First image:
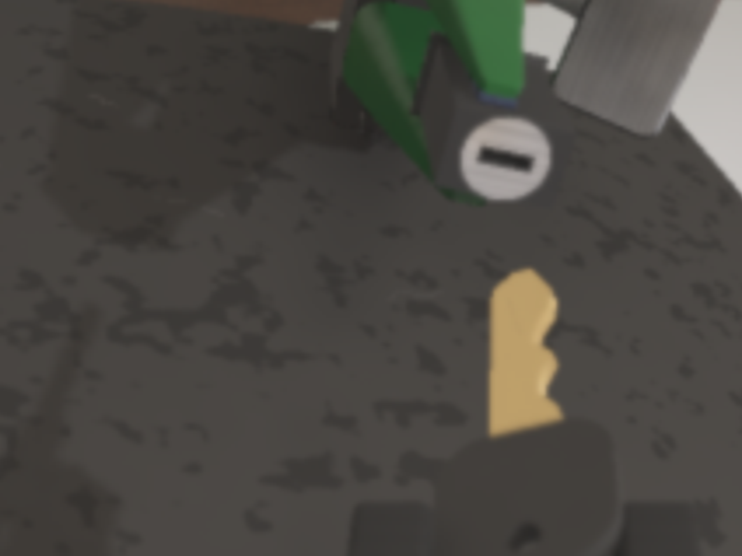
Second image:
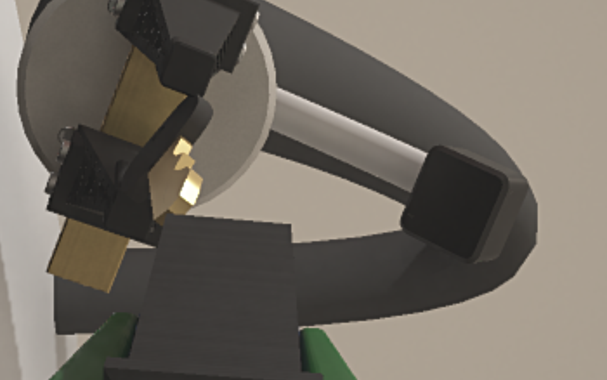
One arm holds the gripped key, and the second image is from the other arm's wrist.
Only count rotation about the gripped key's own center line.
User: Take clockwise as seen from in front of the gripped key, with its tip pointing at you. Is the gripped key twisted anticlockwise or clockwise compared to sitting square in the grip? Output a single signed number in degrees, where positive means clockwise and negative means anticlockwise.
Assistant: 18
